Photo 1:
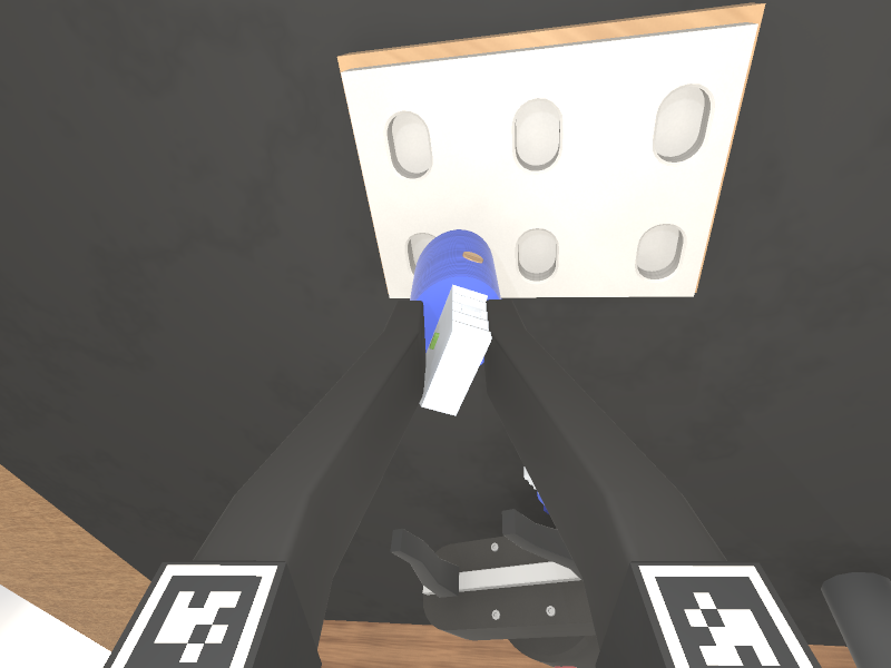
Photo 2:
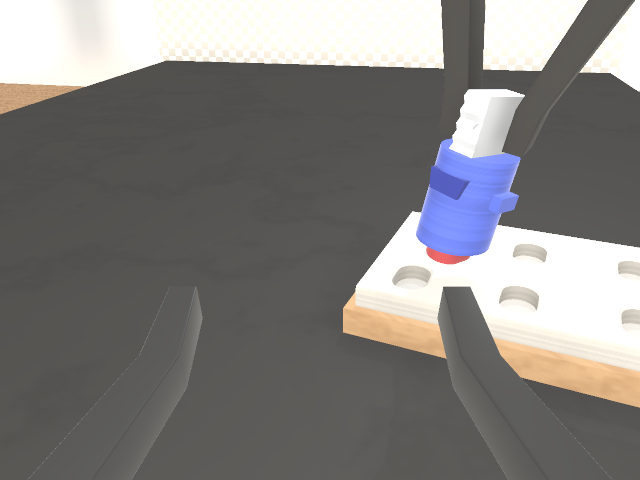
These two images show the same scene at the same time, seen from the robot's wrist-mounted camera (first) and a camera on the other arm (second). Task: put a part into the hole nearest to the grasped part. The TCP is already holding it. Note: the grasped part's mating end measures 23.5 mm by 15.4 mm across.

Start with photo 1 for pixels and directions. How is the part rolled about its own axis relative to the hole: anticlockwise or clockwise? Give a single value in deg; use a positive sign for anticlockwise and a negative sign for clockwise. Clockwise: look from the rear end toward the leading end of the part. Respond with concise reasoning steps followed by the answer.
Across its leading end, its midline runs from [436, 261] to [470, 272]
Matched to the hole, that would run from [435, 268] to [471, 264]
So it's rolled about 25° clockwise
=> -25

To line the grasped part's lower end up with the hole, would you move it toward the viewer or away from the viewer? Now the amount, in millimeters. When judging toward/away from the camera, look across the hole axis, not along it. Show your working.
Photo 1: leading end at [453, 266], hole at [425, 260]
Photo 2: leading end at [447, 254], hole at [411, 275]
Let g be the gap along the axis, d the offset away from photo 1's camera, and s the offset to the right in photo 1
s ≈ 11.9 mm
In photo 1 it looks -2.4 mm out along the axis: 0.5 g + 0.86 d - 0.05 s = -2.4
In photo 2 it looks 10.8 mm out along the axis: 0.87 g - 0.38 d - 0.31 s = 10.8
Solving: g = 12.6 mm, d = -9.4 mm
=> away, 9.4 mm

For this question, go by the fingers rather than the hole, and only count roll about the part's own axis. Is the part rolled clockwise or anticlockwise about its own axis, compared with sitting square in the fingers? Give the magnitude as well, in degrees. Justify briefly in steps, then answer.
Across its leading end, its midline runs from [436, 261] to [470, 272]
Square in the fingers, that would run from [435, 266] to [471, 266]
So it's rolled about 20° clockwise
=> clockwise, 20 degrees

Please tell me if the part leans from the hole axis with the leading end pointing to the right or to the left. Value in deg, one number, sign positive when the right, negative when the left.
-7

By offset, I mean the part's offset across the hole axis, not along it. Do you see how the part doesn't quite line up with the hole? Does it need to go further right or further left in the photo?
It needs to go further left.

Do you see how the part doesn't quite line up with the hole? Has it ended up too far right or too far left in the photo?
It's ended up too far right.

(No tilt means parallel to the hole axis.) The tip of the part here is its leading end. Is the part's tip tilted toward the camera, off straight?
No.

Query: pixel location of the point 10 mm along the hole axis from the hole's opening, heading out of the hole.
[420, 271]

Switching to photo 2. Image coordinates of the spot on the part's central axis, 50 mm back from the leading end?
[481, 148]

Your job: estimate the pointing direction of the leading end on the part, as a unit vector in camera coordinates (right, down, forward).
[-0.17, 0.88, 0.44]

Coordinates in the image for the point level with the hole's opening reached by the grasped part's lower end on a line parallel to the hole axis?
[445, 278]

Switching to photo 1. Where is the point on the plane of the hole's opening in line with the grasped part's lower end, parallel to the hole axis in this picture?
[458, 252]
